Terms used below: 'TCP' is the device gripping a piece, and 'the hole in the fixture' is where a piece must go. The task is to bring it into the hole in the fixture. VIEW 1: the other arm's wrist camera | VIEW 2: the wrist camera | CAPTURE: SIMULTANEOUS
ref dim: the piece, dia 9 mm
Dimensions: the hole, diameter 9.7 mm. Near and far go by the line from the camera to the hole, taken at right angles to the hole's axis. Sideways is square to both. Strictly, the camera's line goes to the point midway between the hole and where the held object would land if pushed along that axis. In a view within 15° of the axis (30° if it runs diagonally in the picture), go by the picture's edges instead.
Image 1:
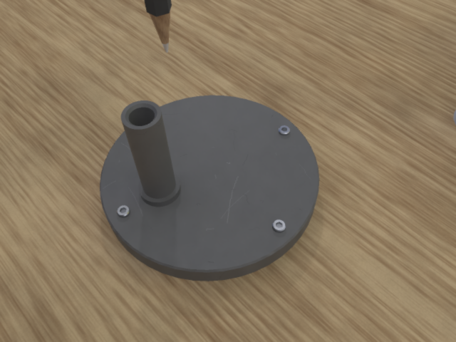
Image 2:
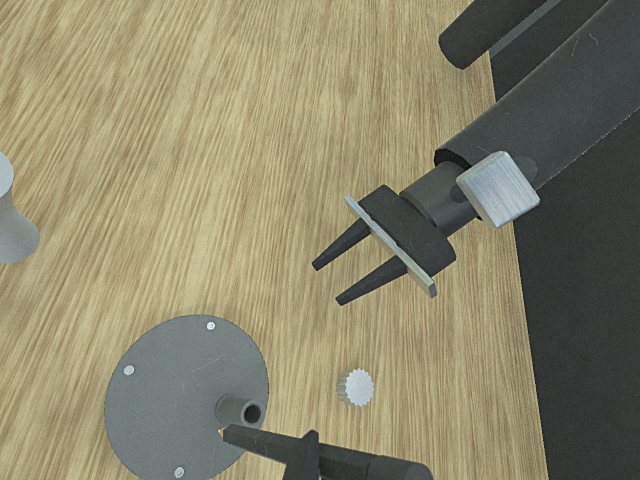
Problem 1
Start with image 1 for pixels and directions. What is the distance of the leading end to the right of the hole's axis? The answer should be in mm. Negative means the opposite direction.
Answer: 14.0
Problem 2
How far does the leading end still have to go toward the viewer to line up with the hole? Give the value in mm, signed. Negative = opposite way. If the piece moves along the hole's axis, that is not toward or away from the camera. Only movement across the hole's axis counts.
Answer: 18.0
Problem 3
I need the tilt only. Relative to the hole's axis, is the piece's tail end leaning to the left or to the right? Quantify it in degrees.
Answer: 1° left
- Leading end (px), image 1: [166, 51]
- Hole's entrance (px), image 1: [141, 114]
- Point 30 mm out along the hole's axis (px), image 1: [123, 46]
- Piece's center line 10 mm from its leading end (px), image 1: [162, 29]
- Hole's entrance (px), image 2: [253, 414]
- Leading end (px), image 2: [219, 430]
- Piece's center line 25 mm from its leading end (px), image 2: [236, 435]
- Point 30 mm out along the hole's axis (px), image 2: [274, 418]
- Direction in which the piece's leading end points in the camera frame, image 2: [-0.52, 0.33, 0.78]
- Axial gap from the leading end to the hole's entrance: 11.9 mm
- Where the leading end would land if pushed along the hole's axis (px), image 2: [213, 428]
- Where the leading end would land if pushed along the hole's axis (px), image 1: [170, 76]
